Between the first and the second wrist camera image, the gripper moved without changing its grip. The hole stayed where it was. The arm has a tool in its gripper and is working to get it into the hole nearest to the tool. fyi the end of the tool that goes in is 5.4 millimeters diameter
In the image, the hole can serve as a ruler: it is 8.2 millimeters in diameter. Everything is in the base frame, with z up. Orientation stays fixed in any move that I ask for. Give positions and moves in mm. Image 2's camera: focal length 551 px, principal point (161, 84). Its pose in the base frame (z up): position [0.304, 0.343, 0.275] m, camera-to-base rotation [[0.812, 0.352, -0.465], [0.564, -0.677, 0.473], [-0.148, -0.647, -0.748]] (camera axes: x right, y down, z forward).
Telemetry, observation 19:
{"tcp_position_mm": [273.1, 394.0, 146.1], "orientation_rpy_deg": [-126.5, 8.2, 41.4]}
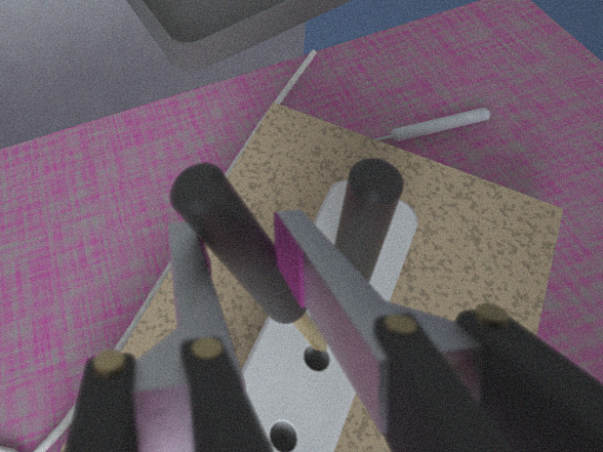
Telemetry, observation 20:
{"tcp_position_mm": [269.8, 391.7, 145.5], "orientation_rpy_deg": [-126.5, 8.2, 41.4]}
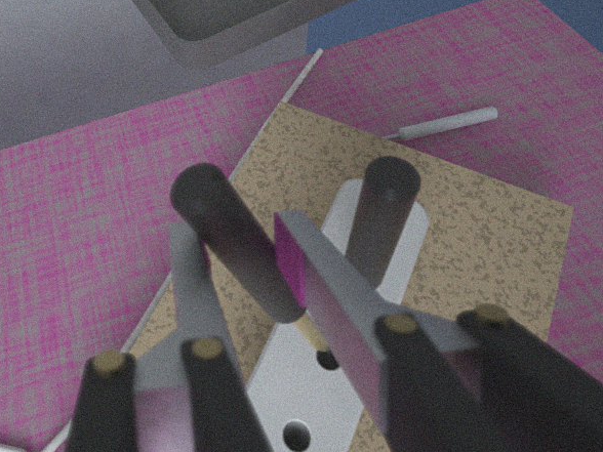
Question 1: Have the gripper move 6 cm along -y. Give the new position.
[269.8, 331.7, 145.5]
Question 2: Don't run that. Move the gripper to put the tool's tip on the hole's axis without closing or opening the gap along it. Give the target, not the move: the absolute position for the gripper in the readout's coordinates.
[271.5, 391.0, 145.5]
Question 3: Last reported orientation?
[-126.5, 8.2, 41.4]
